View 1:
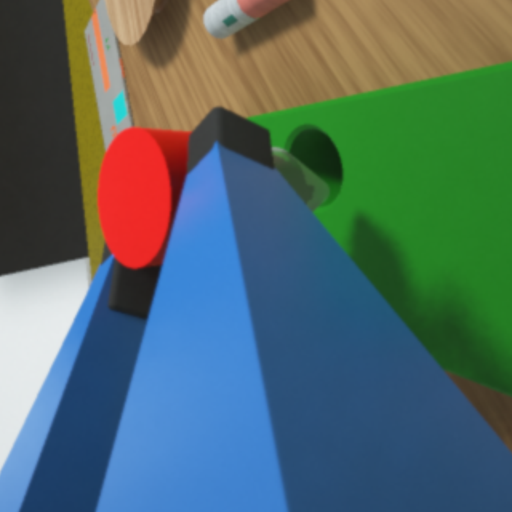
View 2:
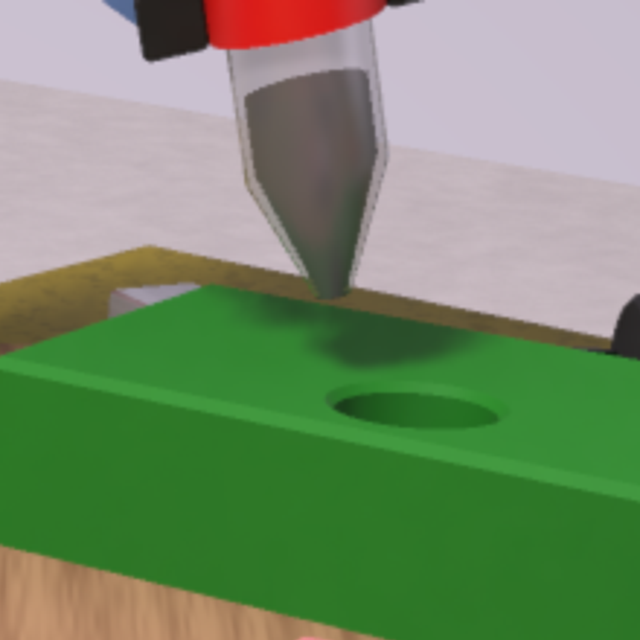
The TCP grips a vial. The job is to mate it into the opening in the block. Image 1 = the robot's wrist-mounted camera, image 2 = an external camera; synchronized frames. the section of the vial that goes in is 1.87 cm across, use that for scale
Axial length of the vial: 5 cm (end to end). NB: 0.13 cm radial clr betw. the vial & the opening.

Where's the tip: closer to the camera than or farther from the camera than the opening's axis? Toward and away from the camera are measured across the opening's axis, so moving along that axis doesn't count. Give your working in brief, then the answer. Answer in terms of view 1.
View 1: tip at (320, 190), opening at (310, 168)
View 2: tip at (333, 294), opening at (416, 404)
Let g be the gap along the axis, d the offset away from view 1's camera, and s the offset downward in view 1
s ≈ 5.9 mm
In view 1 it looks -1.4 mm out along the axis: 0.76 g + 0.64 d - 0.02 s = -1.4
In view 2 it looks -12.7 mm across the axis (right is positive): 0.95 d + 0.31 s = -12.7
Solving: g = 11.2 mm, d = -15.3 mm
Answer: closer
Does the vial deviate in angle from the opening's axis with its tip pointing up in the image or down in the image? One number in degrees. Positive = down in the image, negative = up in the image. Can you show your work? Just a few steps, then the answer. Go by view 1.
Tip at (320, 190)
50 mm back along its center line: (130, 196)
If it were straight, that would be at (107, 233)
The difference has a component of 32.1 px up in the image
At about 5.92 px/mm, that's 32.1 / 5.92 = 5.4 mm
Its rear end leans asin(5.4 / 50) = 6° that way, so its tip points down in the image
Answer: 6
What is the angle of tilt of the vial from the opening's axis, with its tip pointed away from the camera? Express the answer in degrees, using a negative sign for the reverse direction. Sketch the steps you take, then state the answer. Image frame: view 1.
If it were straight, the vial would be seen about 49° from end-on
It's seen about 36° from end-on
Its rear end leans 49 - 36 = 13° closer to the camera, so its tip points farther from the camera
Answer: 13
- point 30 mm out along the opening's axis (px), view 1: (213, 184)
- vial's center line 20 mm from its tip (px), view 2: (313, 145)
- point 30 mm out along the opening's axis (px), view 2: (449, 173)
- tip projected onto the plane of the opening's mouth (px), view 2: (323, 377)
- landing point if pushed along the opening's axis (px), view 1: (357, 183)
